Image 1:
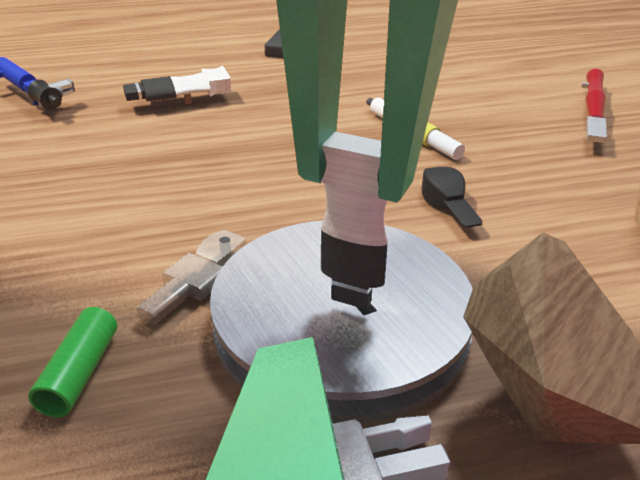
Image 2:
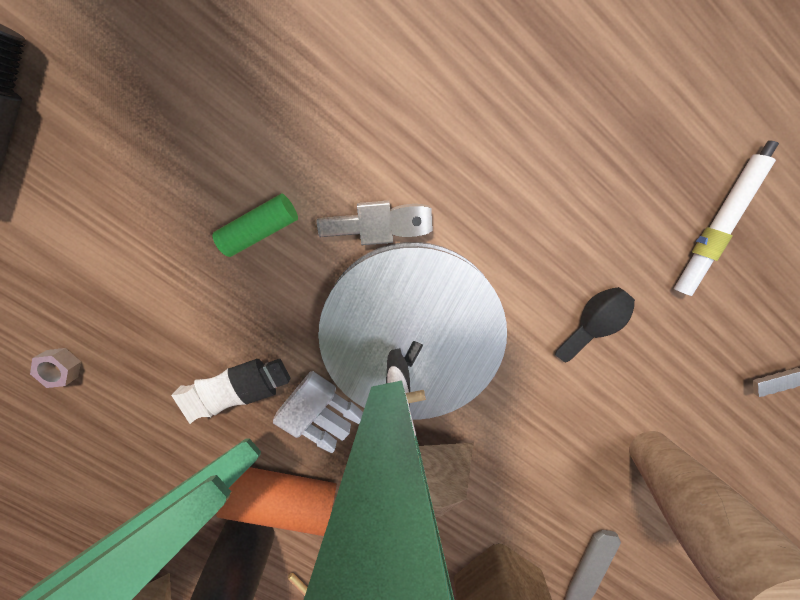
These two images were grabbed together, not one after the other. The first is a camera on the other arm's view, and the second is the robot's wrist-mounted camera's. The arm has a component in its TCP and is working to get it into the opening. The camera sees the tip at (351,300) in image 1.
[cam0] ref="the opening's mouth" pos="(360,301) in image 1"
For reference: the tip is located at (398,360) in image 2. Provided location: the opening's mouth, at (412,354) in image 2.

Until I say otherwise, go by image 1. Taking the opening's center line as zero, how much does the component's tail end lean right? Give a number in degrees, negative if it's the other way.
0

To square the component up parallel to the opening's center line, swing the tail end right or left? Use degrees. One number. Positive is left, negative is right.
0

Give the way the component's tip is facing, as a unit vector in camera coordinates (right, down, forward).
[-0.01, 0.82, 0.57]

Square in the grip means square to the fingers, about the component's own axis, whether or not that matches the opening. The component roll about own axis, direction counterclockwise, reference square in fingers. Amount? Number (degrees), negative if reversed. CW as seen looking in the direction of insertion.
0

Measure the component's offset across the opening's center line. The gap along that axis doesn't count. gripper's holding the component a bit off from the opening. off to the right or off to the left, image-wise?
to the left

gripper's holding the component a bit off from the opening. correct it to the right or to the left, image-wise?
to the right

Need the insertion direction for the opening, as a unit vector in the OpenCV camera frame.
[-0.01, 0.81, 0.58]

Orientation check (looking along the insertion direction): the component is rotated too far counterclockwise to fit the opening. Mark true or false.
True

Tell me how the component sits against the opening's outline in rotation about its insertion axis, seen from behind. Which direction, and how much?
Counterclockwise, 38 degrees

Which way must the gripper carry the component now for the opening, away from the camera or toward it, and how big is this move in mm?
Away from the camera, 5.5 mm.

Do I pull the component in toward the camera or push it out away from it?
Push it out away from the camera, 5.5 mm.

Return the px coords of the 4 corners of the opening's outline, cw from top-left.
(344,292), (357,288), (376,310), (364,315)

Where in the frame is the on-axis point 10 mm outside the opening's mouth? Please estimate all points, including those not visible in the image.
(361,276)

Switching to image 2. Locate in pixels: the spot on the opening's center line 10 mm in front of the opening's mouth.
(412,364)

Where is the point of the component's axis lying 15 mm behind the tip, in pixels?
(398,377)

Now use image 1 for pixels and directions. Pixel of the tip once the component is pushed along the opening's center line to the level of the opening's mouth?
(350,312)

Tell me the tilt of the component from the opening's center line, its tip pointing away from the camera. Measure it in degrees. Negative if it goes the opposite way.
0

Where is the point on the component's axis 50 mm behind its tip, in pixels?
(357,152)

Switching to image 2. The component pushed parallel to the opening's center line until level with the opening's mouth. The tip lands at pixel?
(398,355)
